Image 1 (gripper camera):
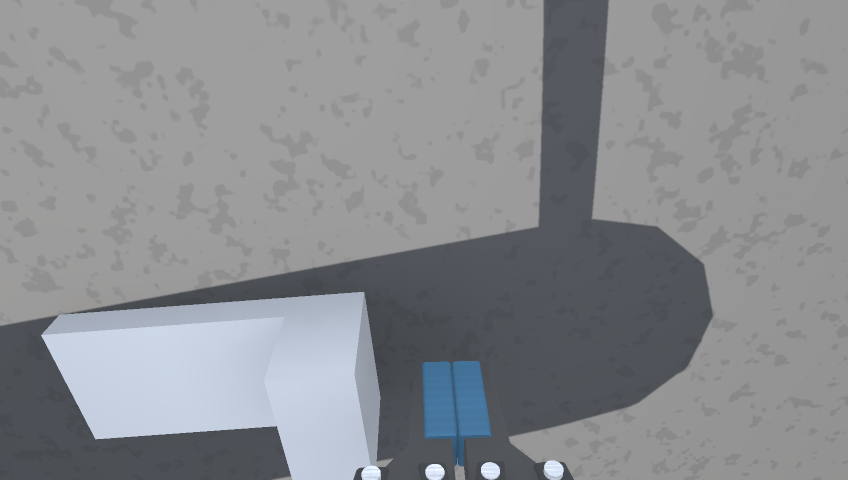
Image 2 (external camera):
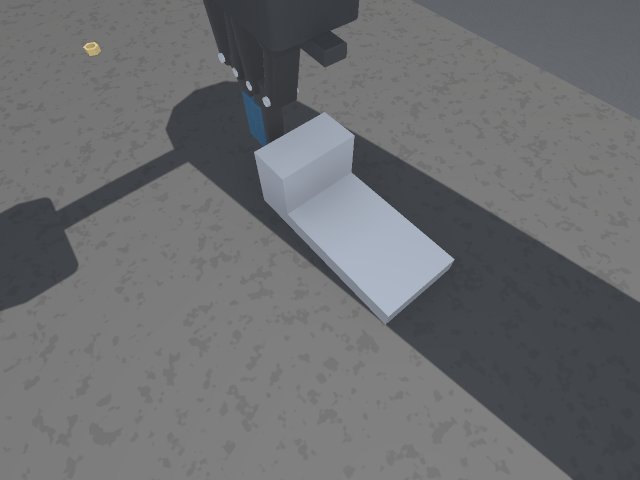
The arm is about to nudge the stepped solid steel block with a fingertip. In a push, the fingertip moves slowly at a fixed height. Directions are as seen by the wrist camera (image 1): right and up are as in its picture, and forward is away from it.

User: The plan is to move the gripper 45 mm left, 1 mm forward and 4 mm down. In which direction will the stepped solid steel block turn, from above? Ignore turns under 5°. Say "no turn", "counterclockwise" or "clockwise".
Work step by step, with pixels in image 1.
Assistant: The push goes from (450, 376) to (304, 388).
In image 1, it goes mostly left.
The center of mass is at (263, 381). Projected to the push's height, it's at (260, 390).
The push's line passes through the center of mass.
Pushing left, through the center of mass, slides it with almost no turn.
Answer: no turn
